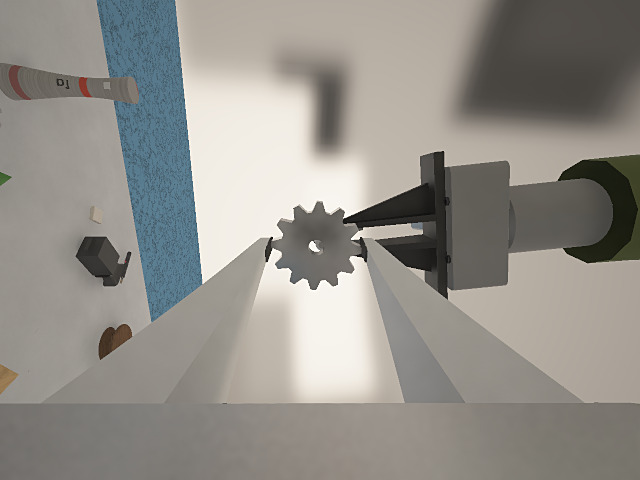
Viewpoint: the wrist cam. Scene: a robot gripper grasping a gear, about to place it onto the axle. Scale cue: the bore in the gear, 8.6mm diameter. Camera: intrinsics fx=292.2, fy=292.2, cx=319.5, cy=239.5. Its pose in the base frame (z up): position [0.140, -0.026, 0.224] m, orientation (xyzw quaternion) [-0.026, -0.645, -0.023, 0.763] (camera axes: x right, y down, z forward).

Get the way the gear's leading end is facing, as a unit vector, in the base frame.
[-0.97, -0.16, 0.15]
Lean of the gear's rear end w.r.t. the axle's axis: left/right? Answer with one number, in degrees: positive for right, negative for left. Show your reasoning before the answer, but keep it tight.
Leading end at (316, 244)
10 mm back along its center line: (316, 248)
If it were straight, that would be at (317, 248)
The difference has a component of 1.1 px left
At about 1.88 px/mm, that's 1.1 / 1.88 = 0.6 mm
Its rear end leans asin(0.6 / 10) = 3° that way, so its leading end points right
So: -3
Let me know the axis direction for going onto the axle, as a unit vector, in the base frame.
[-0.99, -0.12, 0.10]
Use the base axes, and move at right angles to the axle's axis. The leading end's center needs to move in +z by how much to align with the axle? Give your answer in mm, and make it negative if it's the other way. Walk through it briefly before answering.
Move right ≈ 3.5 mm, along [0.10, -0.01, 0.99]
Move down in the image ≈ 0.9 mm, along [-0.12, 0.99, 0.02]
z: 3.5 × 0.99 + 0.9 × 0.02 = 3.5 mm
So: 3.5
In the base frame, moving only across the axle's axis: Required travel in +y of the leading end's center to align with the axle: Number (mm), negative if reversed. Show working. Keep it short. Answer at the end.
Move right ≈ 3.5 mm, along [0.10, -0.01, 0.99]
Move down in the image ≈ 0.9 mm, along [-0.12, 0.99, 0.02]
y: 3.5 × -0.01 + 0.9 × 0.99 = 0.9 mm
So: 0.9
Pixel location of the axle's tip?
(322, 244)
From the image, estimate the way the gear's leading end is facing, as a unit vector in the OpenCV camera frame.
[-0.01, -0.23, 0.97]
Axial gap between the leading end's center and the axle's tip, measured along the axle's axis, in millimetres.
Can't tell exactly from nearly end-on: roughly 0 to 18 mm. A look from the side would help.
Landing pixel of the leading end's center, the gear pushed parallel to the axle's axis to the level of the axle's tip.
(316, 243)
